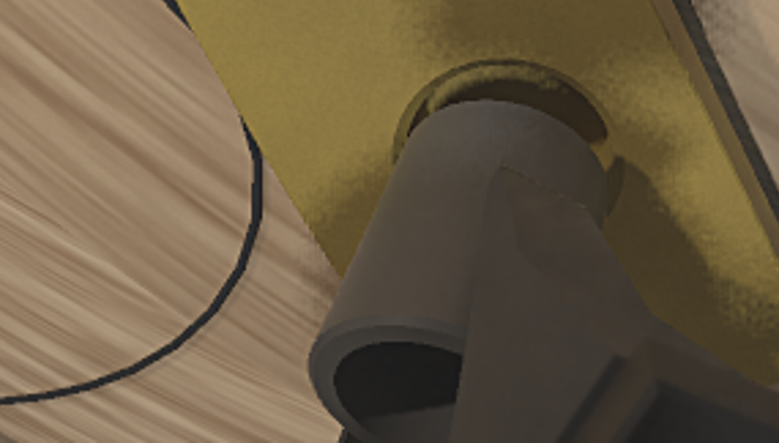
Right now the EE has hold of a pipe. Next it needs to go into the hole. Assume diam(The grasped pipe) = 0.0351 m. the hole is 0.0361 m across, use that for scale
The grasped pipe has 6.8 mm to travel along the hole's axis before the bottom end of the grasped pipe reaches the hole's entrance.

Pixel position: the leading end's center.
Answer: x=503, y=183
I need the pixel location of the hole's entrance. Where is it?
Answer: x=507, y=165
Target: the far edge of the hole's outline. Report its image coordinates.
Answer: x=489, y=250
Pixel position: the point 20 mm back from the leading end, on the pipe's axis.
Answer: x=475, y=267
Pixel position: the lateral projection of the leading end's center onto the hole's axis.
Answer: x=503, y=183
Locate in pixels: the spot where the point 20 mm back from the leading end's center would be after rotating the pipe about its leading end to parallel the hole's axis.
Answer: x=489, y=246
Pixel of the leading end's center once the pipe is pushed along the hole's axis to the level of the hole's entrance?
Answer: x=507, y=165
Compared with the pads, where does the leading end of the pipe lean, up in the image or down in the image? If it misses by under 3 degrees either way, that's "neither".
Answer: Up
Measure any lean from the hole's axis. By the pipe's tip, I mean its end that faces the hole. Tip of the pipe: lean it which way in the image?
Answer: Left
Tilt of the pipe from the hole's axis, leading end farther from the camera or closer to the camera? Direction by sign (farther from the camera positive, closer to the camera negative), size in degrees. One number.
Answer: -13
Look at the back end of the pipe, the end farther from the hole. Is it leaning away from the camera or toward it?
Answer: Away
